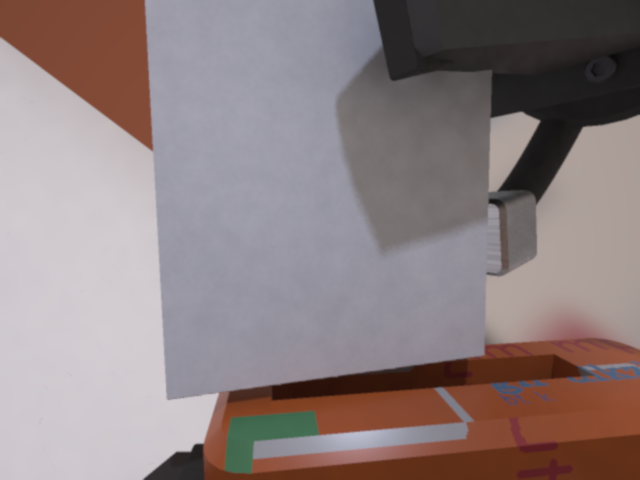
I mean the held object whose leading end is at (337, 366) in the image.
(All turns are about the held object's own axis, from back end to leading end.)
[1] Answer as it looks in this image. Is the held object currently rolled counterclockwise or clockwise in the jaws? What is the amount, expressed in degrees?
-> clockwise, 23°
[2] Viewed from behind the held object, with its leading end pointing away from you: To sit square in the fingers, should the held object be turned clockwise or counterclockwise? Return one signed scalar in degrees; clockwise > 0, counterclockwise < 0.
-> -23
